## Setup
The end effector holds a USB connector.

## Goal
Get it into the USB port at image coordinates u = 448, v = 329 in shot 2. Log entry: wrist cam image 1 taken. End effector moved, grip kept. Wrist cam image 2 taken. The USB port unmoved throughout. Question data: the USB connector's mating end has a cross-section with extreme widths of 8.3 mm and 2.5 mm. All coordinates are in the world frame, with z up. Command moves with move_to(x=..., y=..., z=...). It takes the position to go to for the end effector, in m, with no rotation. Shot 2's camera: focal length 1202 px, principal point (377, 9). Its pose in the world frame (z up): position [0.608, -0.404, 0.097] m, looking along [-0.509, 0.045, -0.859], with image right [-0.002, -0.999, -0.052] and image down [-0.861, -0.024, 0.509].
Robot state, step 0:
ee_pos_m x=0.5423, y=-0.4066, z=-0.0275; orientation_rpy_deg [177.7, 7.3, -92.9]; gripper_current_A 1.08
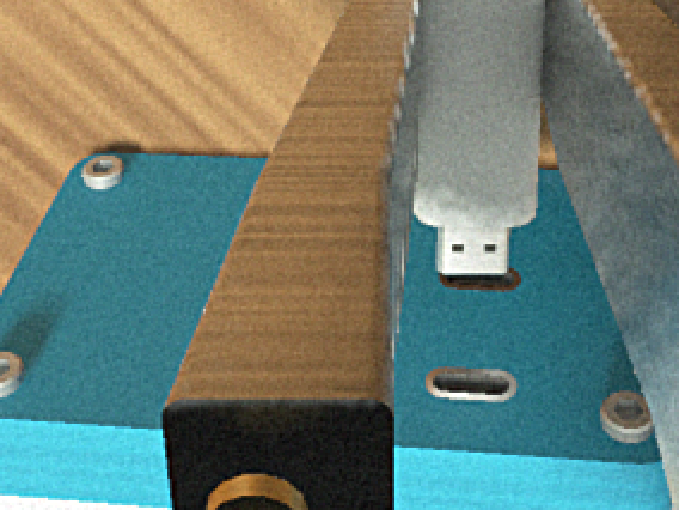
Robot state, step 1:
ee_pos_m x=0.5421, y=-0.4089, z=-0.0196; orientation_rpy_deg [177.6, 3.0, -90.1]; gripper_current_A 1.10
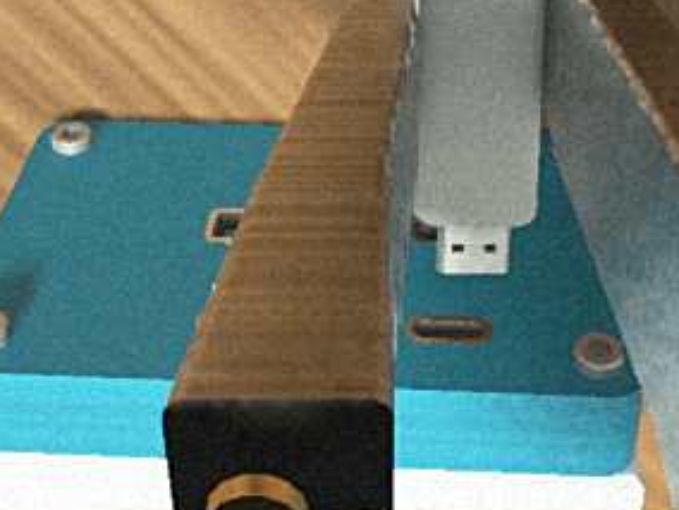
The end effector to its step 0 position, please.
move_to(x=0.5423, y=-0.4066, z=-0.0275)
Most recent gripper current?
1.10 A
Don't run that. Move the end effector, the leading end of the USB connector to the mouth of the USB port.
move_to(x=0.5338, y=-0.4064, z=-0.0183)
